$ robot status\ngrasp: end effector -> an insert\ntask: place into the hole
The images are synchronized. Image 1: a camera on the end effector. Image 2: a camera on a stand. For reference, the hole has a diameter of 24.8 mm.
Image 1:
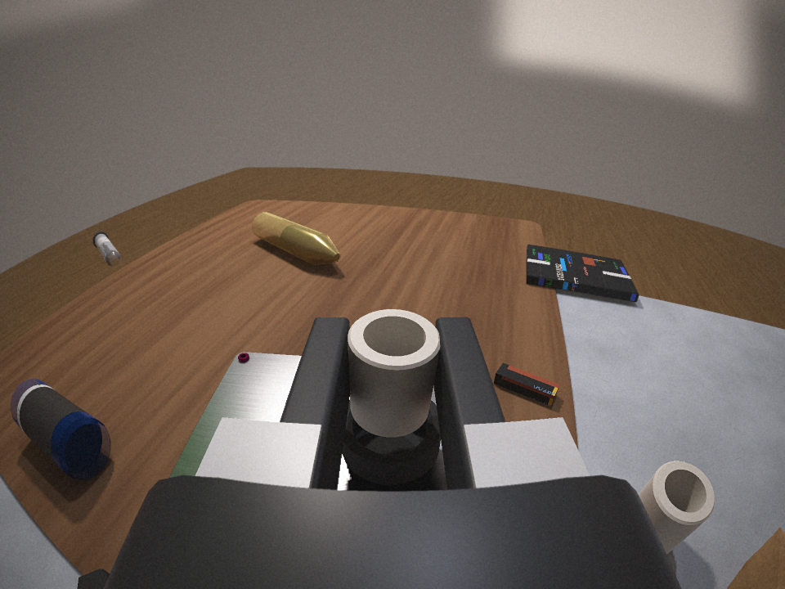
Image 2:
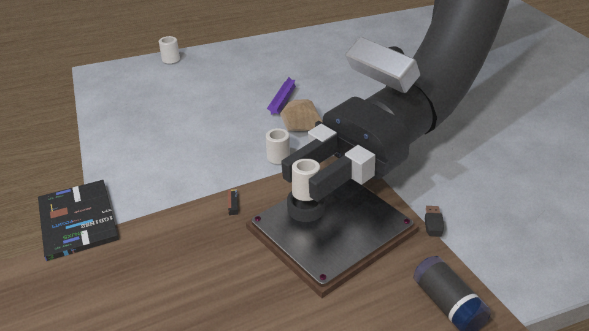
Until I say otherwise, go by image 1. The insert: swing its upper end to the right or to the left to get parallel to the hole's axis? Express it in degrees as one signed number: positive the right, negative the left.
-3
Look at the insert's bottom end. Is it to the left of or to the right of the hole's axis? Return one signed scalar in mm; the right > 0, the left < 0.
0.0
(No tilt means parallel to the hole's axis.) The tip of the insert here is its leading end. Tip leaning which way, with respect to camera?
Away from the camera.
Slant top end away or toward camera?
away
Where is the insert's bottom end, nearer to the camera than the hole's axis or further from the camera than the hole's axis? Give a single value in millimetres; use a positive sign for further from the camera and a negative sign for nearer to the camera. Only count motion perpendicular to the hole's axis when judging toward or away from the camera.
0.0
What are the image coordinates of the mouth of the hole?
[390, 420]
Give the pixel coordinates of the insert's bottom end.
[389, 405]
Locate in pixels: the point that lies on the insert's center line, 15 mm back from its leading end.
[392, 371]
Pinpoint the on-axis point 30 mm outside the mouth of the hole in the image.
[389, 348]
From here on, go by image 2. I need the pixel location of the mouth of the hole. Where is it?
[305, 198]
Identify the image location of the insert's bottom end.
[305, 192]
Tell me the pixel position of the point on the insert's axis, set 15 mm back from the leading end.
[305, 178]
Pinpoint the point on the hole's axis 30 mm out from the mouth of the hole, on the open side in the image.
[305, 172]
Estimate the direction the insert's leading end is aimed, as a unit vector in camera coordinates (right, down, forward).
[0.00, 0.83, 0.56]
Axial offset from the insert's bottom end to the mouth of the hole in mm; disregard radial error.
7.4 mm
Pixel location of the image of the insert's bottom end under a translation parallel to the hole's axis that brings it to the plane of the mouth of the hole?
[305, 198]
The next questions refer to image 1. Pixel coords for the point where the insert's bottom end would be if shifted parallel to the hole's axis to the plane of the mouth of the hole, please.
[390, 420]
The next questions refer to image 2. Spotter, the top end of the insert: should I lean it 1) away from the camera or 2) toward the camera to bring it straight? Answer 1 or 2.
2
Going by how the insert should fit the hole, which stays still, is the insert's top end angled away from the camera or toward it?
The top end is angled 5 degrees away from the camera.
